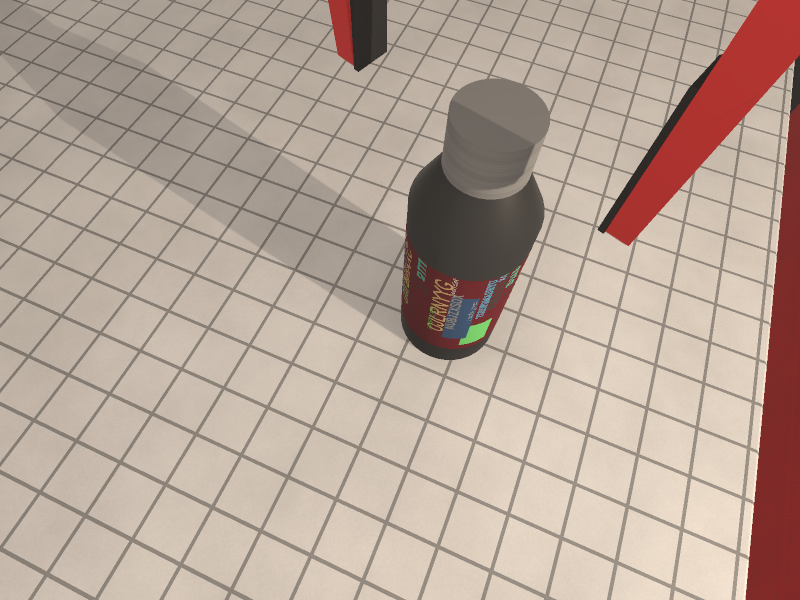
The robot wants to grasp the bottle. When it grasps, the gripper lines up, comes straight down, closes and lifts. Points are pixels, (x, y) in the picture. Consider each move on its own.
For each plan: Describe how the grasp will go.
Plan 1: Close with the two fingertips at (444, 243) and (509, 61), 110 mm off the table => It's held firmly, and lifts cleanly.
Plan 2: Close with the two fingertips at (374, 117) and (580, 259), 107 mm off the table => It's held firmly, and lifts cleanly.
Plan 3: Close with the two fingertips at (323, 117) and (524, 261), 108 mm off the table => A finger catches its edge, and pushes it aside.
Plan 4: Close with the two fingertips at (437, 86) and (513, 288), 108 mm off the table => It's held firmly, and lifts cleanly.
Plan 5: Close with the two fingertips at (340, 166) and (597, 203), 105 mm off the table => It's held firmly, and lifts cleanly.
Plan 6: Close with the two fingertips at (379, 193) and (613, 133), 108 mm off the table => It's held firmly, and lifts cleanly.
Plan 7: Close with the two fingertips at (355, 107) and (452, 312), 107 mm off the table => The fingers miss it, and close on air.
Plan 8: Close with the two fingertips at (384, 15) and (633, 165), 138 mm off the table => The fingers miss it, and close on air.
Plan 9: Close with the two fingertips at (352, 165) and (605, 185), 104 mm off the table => It's held firmly, and lifts cleanly.
